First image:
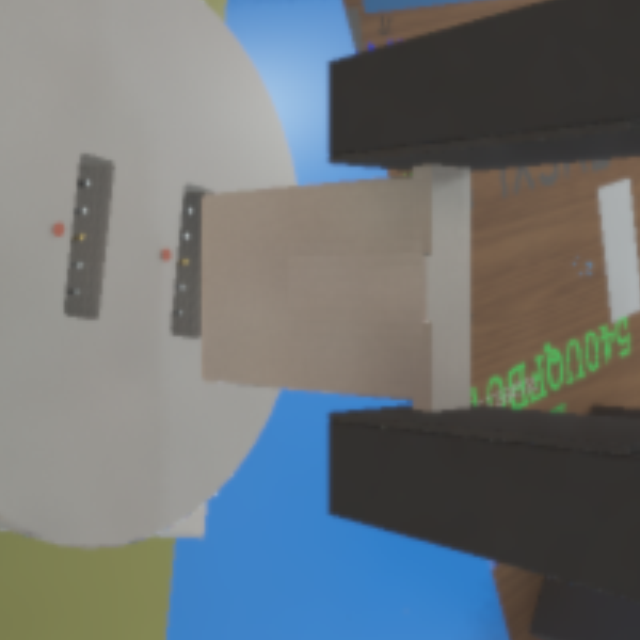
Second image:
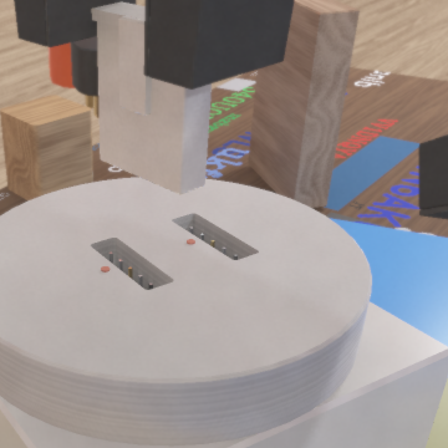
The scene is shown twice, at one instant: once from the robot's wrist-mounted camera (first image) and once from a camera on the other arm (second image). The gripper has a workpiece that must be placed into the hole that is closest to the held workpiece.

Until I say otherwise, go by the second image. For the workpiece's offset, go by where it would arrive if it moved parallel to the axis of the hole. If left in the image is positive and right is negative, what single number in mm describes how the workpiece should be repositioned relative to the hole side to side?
+4.0 mm

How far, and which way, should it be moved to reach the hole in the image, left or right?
4.0 mm left

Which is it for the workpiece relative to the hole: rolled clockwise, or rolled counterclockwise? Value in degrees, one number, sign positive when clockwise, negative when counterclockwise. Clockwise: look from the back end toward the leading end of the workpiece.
-8

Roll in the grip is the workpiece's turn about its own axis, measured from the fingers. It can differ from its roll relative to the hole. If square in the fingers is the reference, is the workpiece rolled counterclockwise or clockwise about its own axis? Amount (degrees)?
0°

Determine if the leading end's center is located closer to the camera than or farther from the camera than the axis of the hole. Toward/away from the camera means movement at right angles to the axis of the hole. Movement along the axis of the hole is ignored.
Closer

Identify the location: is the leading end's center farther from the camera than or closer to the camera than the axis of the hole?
Closer
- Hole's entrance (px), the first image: [89, 237]
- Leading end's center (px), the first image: [218, 288]
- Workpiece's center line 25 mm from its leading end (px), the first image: [412, 288]
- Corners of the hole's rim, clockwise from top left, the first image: [80, 151], [115, 161], [98, 321], [63, 315]
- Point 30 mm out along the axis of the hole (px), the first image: [266, 225]
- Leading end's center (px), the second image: [150, 172]
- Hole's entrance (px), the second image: [130, 262]
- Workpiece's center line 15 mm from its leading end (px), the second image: [151, 95]
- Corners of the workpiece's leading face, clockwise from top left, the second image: [98, 160], [123, 151], [206, 185], [180, 196]
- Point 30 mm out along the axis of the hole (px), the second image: [130, 131]
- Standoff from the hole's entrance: 24.0 mm
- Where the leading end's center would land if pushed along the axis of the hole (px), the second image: [148, 277]
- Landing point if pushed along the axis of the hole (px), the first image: [82, 288]
